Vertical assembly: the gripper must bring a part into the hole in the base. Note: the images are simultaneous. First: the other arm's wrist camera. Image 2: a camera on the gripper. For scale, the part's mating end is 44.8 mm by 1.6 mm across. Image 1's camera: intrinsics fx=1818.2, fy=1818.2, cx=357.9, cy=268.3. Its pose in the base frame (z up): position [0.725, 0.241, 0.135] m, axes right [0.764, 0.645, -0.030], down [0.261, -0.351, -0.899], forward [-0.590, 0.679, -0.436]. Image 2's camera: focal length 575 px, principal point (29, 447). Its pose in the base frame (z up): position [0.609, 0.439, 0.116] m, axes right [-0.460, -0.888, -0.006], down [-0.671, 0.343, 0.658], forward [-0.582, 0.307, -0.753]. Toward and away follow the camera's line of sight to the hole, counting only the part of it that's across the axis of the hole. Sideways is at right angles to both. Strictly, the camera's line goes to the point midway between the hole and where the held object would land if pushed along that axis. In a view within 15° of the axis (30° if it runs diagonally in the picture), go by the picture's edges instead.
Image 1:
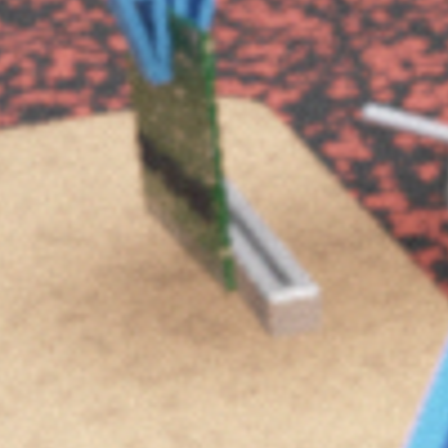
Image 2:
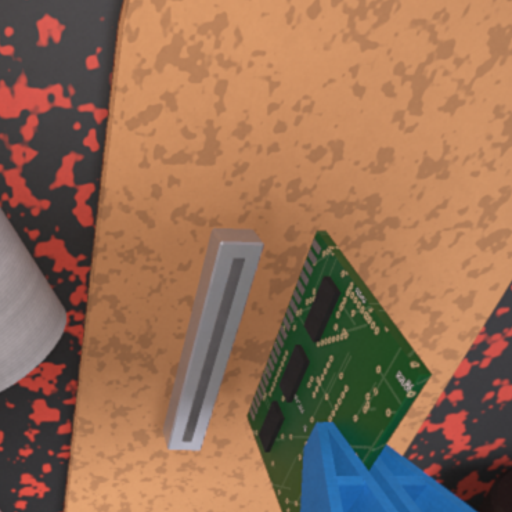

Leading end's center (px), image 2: (280, 335)
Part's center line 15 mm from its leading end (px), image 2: (304, 384)
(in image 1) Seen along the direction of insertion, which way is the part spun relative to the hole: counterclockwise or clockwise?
It's spun counterclockwise.
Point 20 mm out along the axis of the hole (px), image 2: (234, 418)
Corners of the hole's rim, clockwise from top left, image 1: (199, 181), (213, 179), (295, 284), (280, 287)
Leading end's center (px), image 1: (187, 248)
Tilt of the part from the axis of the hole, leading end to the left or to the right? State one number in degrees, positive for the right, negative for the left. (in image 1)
1.7
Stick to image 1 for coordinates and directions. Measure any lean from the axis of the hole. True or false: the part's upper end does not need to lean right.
false
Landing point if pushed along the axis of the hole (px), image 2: (276, 329)
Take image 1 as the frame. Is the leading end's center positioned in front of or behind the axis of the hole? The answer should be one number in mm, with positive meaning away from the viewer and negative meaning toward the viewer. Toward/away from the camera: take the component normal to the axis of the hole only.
-10.8
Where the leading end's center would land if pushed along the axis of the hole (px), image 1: (188, 261)
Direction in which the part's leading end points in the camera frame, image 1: [0.07, 0.93, 0.35]
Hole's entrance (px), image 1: (244, 229)
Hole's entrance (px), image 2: (209, 361)
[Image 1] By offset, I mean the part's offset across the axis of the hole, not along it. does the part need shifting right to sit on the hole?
yes
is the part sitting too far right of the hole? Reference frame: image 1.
no
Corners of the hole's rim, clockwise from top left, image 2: (232, 257), (245, 258), (191, 442), (181, 441)
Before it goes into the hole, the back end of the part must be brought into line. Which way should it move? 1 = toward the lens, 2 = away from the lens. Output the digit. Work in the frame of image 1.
1
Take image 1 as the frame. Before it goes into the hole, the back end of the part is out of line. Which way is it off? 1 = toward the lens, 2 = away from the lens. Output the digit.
2
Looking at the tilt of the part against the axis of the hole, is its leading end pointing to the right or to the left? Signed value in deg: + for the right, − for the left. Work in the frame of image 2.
3.2
